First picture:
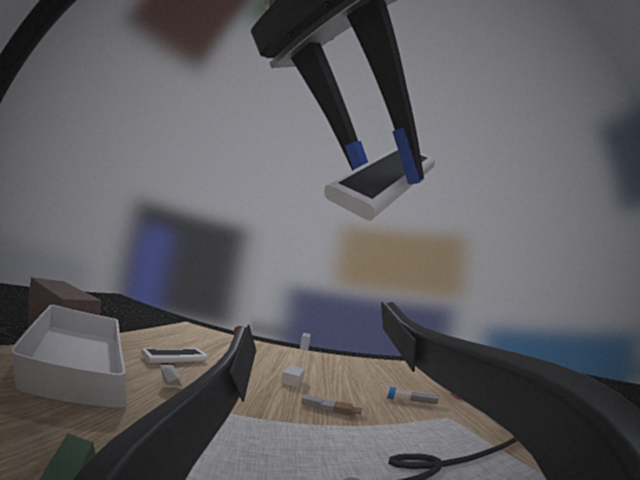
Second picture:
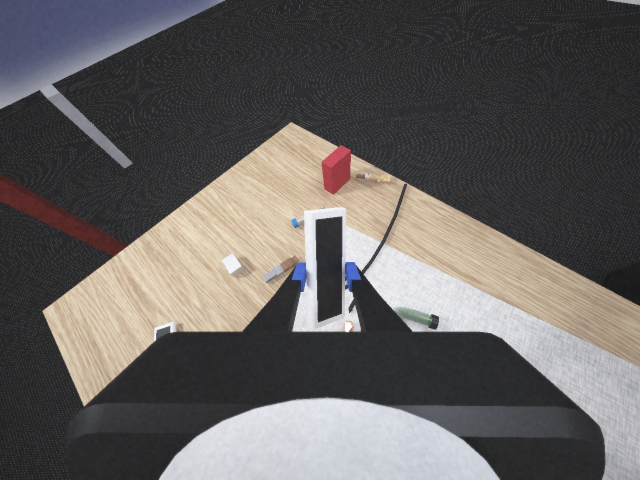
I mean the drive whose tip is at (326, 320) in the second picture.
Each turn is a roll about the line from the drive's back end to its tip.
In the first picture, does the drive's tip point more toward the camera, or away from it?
Toward
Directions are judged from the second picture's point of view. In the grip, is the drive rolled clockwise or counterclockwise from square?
Counterclockwise
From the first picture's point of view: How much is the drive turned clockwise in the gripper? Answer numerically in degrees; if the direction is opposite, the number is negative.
31
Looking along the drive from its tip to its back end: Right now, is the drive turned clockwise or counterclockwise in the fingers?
Clockwise
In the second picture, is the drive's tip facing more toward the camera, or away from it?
Away
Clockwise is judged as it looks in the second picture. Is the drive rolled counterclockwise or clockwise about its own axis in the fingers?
Counterclockwise
